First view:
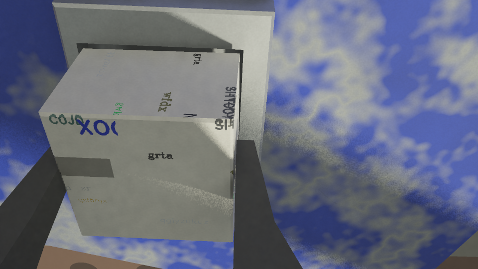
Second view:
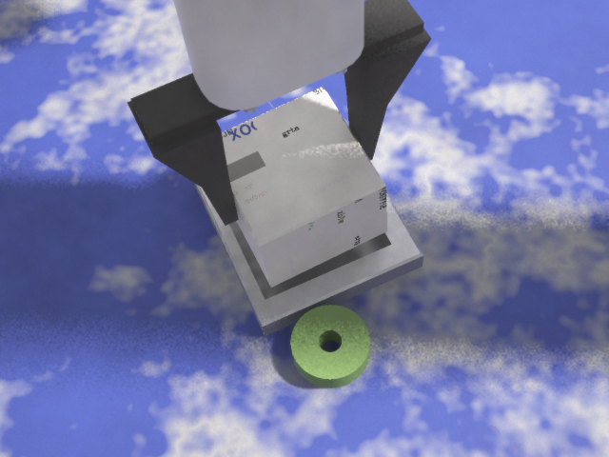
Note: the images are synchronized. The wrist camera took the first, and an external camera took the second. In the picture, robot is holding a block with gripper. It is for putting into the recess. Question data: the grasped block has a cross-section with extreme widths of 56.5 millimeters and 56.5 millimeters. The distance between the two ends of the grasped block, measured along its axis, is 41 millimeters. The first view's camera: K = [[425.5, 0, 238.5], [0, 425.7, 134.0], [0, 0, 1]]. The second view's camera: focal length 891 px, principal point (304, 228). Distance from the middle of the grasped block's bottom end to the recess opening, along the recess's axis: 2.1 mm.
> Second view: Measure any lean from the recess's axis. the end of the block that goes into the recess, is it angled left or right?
right

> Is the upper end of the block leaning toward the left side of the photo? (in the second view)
Yes

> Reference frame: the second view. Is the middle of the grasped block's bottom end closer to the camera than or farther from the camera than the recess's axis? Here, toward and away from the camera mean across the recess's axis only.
Farther

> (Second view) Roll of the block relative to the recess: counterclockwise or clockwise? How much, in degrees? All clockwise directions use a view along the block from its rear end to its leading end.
2° counterclockwise

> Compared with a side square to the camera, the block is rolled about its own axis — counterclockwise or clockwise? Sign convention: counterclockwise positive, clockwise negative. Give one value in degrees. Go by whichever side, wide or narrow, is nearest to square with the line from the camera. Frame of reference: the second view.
+16
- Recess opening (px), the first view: (165, 113)
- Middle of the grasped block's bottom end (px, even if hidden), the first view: (168, 113)
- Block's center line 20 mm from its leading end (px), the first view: (159, 145)
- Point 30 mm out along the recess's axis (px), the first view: (153, 163)
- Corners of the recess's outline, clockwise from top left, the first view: (76, 42), (243, 49), (237, 170), (103, 165)
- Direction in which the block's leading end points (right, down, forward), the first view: [0.05, -0.63, 0.78]
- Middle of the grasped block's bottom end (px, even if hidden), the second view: (301, 210)
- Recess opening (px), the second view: (300, 217)
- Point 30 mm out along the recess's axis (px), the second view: (295, 181)
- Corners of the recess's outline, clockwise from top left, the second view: (213, 190), (332, 141), (391, 244), (265, 299)
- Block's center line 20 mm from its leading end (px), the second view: (297, 187)
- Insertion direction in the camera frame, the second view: [0.06, 0.48, 0.88]
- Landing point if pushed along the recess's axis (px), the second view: (301, 212)
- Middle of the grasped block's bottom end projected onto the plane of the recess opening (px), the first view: (169, 110)
